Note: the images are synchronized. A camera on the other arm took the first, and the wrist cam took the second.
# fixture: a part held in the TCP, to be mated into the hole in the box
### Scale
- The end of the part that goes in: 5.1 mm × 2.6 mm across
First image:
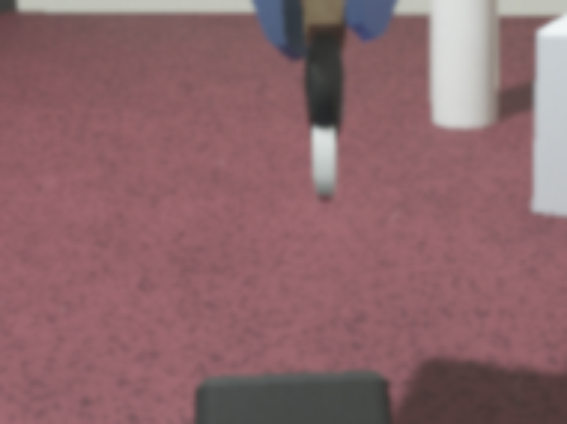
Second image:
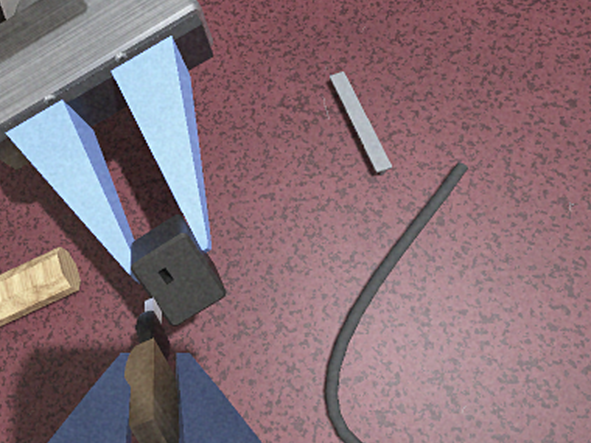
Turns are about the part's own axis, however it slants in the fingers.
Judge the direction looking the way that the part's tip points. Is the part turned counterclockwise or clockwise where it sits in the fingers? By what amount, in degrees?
Counterclockwise, 26°
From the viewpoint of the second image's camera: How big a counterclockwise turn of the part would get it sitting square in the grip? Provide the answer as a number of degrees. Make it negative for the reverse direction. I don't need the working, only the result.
-26
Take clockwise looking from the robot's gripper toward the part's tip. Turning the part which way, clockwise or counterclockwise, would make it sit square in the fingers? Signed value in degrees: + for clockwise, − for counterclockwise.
26
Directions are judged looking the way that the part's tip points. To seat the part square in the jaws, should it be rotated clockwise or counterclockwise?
Clockwise
